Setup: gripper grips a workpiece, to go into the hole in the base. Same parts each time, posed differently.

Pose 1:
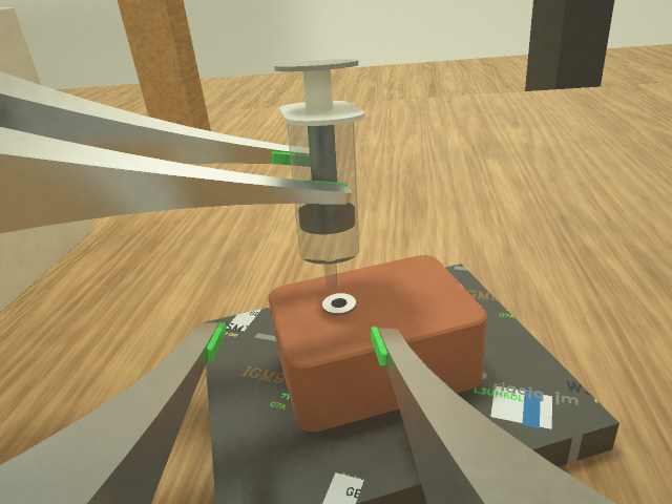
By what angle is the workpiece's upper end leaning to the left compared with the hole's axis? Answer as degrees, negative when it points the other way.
-2
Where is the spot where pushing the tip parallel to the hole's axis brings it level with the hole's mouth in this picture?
x=333, y=300
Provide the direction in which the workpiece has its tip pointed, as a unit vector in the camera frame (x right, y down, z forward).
[0.06, 0.91, 0.40]

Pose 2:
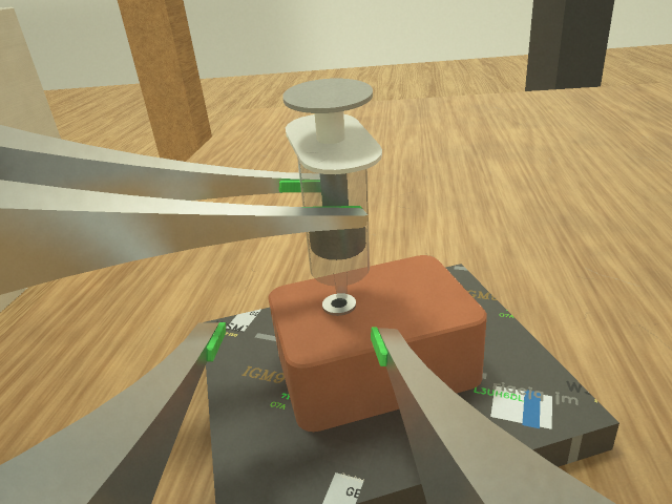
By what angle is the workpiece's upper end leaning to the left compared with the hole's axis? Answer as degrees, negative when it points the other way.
-1
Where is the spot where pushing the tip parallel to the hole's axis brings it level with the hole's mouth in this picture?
x=342, y=297
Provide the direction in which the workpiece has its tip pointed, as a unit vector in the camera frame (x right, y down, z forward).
[0.06, 0.81, 0.58]
